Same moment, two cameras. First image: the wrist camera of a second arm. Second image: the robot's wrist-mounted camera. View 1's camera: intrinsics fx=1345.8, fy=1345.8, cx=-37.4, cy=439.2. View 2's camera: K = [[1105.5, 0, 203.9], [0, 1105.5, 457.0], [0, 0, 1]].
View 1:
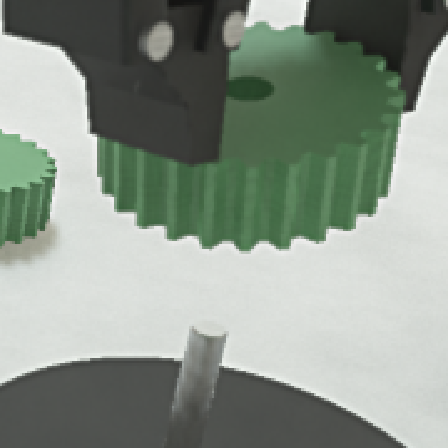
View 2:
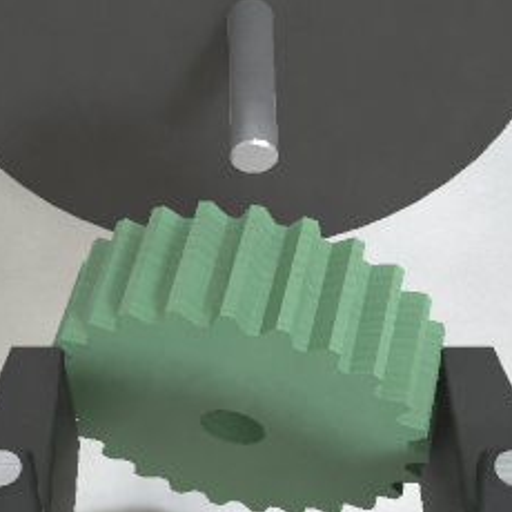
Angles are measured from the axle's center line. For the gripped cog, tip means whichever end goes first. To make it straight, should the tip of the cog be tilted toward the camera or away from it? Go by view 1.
The tip should be tilted 12° toward the camera.
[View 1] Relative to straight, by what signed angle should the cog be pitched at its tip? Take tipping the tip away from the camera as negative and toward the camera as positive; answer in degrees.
+12°
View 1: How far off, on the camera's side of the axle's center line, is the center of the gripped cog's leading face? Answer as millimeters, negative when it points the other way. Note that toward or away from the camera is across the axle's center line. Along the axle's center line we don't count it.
-1
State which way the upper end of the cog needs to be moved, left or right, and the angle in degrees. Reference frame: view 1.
Right, 8 degrees
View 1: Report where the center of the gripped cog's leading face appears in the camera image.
[241, 170]
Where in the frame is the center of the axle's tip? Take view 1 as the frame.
[209, 328]
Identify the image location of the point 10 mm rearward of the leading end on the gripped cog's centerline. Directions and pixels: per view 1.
[246, 115]
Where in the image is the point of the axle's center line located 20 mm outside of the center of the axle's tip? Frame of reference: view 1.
[234, 223]
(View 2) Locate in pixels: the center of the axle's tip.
[254, 158]
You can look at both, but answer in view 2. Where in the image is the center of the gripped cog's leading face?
[258, 328]
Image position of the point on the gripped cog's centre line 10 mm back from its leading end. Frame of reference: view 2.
[241, 394]
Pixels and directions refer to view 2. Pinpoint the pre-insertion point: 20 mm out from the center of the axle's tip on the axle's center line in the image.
[257, 275]
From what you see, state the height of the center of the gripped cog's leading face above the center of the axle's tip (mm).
29 mm
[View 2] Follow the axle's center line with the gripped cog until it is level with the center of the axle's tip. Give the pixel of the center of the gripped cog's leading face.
[254, 153]
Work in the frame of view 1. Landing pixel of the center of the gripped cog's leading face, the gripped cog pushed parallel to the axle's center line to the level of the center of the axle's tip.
[205, 325]
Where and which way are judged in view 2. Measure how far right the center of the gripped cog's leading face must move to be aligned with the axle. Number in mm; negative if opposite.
0
